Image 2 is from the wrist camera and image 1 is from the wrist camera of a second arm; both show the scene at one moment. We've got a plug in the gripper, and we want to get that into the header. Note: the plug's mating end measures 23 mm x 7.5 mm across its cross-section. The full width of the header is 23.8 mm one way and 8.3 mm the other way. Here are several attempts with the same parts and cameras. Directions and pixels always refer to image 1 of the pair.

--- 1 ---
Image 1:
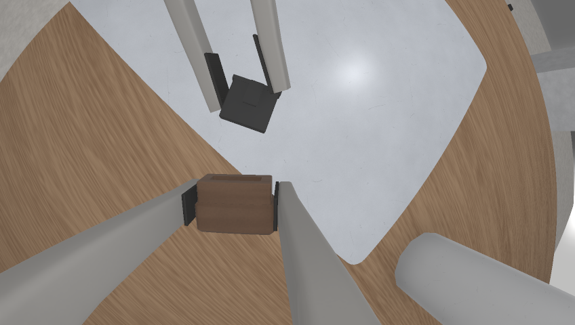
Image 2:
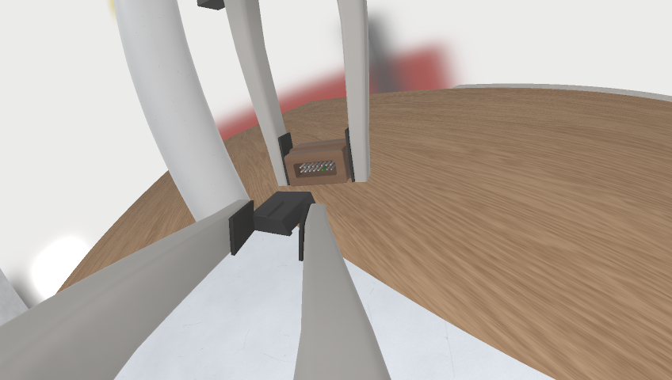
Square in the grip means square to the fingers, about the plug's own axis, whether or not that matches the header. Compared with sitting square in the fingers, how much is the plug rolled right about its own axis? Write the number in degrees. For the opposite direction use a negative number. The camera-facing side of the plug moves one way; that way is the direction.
+26
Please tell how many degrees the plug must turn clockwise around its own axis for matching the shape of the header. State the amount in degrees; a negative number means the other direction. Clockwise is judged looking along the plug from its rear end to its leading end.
+6
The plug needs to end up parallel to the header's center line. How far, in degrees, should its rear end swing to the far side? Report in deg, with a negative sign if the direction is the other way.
-8
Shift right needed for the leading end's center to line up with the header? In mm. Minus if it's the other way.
-2.9
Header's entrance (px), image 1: (235, 178)

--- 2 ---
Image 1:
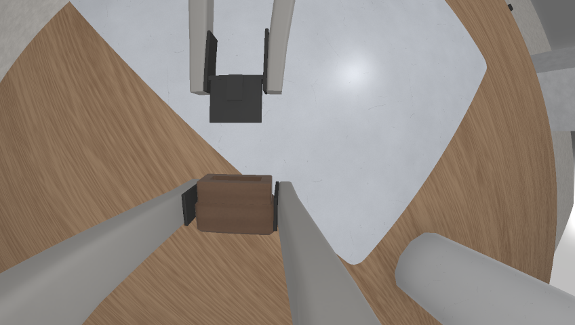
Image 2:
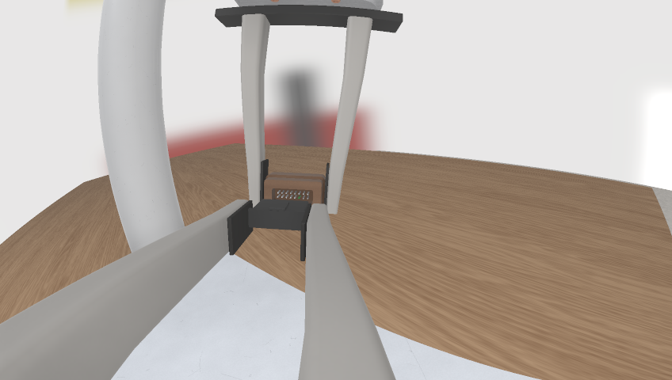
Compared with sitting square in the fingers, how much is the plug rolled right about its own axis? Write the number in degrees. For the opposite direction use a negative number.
0
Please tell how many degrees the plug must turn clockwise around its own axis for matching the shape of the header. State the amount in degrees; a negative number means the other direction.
0
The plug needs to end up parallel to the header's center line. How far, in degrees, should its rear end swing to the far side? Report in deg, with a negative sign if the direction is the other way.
0
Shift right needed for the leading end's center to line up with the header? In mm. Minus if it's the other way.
0.0
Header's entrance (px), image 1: (235, 178)

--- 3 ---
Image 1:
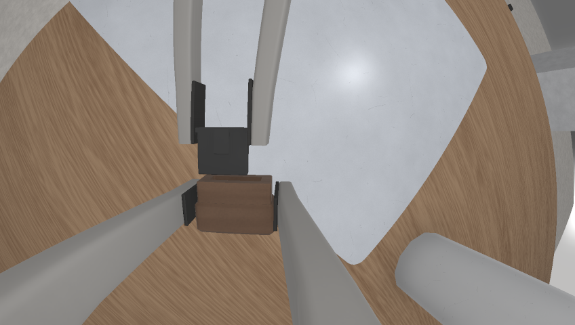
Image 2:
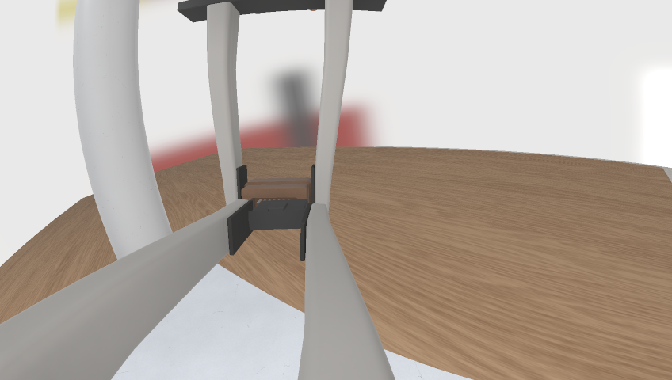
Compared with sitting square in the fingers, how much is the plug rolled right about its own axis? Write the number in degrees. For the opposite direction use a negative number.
+5
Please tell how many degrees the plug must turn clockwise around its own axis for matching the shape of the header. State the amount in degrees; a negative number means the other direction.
+2
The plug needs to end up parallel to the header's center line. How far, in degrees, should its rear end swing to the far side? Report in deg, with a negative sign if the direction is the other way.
0
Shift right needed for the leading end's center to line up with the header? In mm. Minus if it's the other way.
+5.7
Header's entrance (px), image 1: (235, 178)

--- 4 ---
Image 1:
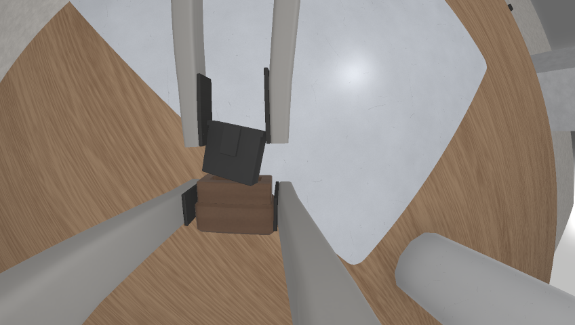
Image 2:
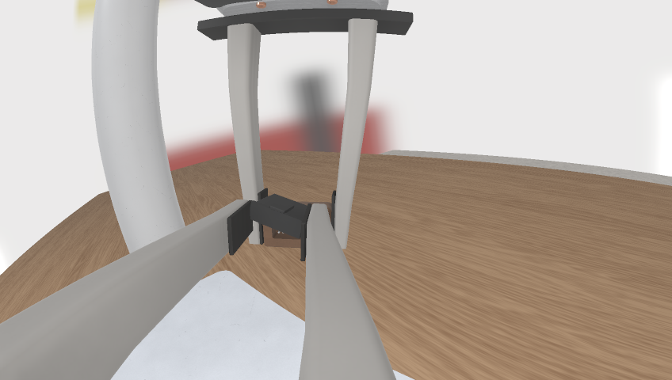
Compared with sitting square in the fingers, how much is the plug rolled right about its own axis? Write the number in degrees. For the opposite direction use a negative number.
-13
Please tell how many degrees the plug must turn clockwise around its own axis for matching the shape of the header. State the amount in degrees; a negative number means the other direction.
-16
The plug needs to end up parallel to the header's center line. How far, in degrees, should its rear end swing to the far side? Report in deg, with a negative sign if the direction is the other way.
+2
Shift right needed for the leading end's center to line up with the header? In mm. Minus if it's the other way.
+2.9
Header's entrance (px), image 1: (235, 178)

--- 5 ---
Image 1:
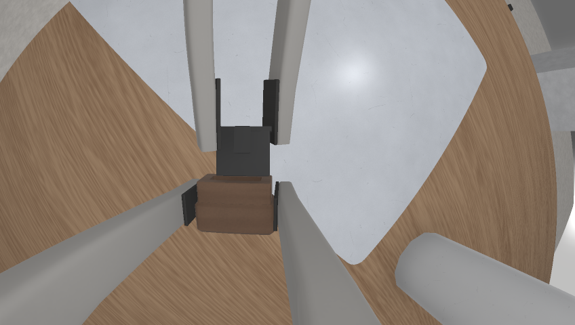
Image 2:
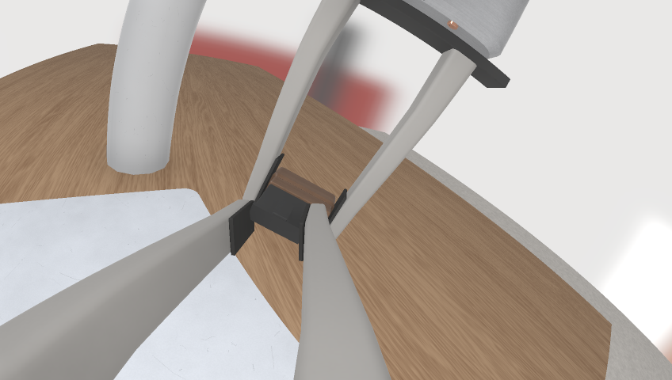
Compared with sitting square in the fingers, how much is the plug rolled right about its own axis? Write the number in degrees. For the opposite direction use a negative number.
-25
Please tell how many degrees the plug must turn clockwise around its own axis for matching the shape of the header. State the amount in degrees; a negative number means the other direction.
0
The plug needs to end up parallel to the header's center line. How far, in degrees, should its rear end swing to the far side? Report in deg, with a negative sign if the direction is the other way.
-9
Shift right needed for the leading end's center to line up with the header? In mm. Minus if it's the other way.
-3.4
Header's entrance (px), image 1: (235, 178)
